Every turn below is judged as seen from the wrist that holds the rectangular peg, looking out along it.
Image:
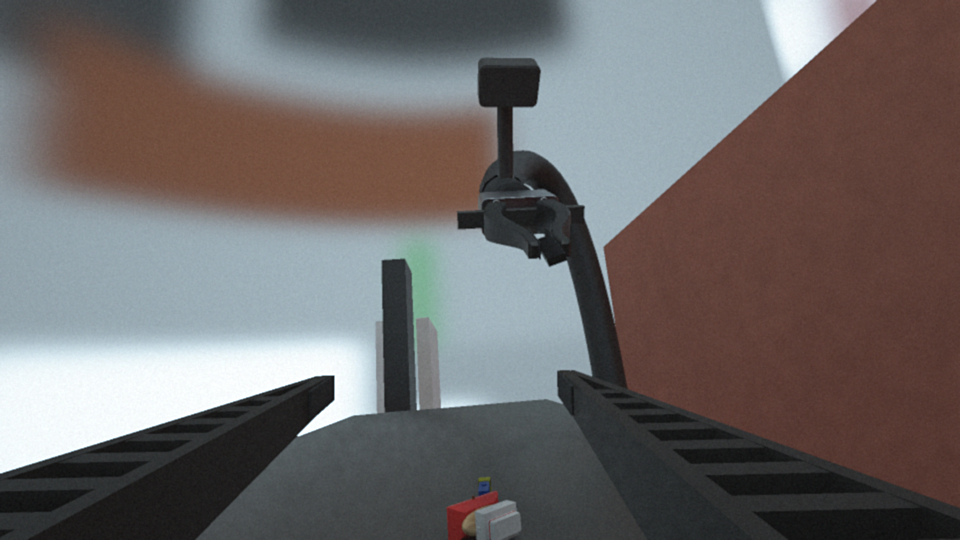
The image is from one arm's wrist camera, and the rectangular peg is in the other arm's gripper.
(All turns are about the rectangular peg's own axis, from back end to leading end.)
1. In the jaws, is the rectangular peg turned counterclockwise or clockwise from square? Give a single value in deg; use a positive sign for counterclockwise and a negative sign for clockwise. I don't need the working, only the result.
-18
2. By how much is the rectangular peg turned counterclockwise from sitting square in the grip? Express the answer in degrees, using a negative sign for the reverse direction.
-18
